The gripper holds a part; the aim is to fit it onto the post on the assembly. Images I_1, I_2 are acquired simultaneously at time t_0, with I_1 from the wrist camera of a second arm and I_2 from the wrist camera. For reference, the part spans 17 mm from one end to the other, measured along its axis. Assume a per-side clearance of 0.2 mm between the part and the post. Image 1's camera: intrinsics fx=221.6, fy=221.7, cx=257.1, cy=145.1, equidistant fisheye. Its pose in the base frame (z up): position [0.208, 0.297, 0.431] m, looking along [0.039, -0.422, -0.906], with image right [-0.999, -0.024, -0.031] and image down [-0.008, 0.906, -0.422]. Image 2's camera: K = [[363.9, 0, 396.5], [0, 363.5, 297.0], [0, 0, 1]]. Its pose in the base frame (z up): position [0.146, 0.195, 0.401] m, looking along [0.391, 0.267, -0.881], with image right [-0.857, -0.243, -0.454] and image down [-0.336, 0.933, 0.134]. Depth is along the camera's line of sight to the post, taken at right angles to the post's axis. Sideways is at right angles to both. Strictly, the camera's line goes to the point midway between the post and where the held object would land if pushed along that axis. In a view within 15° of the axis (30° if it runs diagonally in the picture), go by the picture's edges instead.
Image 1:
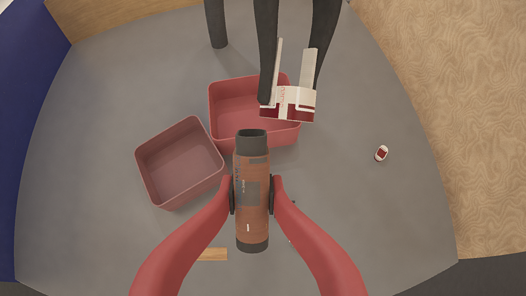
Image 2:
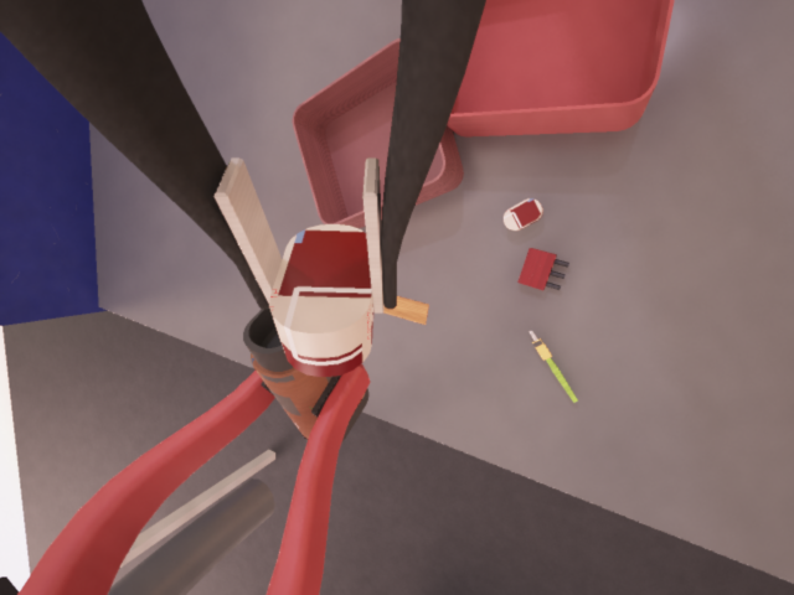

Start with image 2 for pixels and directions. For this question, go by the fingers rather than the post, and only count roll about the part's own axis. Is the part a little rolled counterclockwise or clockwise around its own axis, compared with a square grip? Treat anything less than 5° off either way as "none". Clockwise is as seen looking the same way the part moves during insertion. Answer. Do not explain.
none

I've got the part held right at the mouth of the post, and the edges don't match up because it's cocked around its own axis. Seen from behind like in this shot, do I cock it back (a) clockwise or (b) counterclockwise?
a

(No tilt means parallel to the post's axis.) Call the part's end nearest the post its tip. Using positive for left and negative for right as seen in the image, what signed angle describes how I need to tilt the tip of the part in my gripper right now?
-7°

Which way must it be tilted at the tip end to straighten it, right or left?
right

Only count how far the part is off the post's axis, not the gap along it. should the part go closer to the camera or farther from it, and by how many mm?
farther from the camera, 16 mm

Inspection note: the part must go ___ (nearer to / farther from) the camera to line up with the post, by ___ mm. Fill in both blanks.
Farther from, 16 mm

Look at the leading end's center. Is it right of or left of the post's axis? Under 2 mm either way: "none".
right

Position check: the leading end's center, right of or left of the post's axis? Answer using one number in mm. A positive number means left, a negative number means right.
-11
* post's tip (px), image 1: (251, 132)
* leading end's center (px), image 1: (284, 119)
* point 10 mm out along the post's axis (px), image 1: (251, 115)
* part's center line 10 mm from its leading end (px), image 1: (286, 102)
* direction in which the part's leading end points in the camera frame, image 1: [-0.09, 0.99, 0.14]
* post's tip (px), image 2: (289, 310)
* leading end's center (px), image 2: (332, 317)
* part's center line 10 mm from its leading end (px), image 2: (329, 292)
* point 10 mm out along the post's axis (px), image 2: (278, 288)
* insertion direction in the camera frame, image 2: [0.08, 0.66, 0.75]
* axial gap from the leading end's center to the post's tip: 8 mm
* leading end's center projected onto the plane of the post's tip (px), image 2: (338, 333)
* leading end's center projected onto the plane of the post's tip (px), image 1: (284, 132)
